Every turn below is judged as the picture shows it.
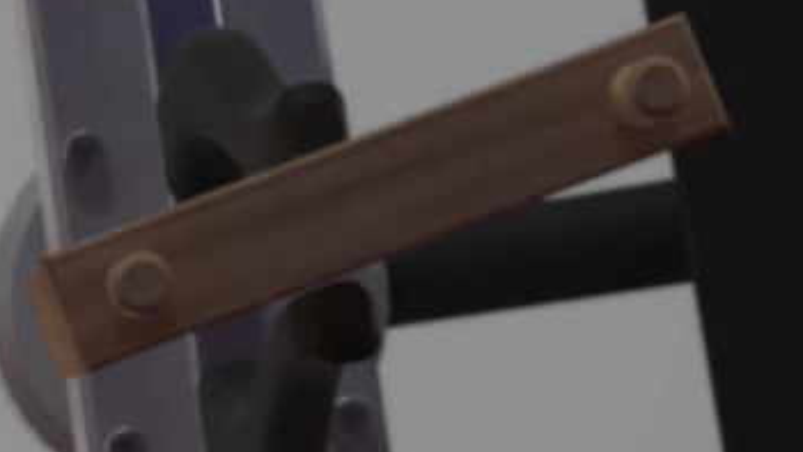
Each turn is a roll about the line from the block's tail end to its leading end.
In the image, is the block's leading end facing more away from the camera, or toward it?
Toward
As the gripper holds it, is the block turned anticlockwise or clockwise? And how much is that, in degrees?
Anticlockwise, 13°
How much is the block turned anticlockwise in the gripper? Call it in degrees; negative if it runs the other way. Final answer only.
13
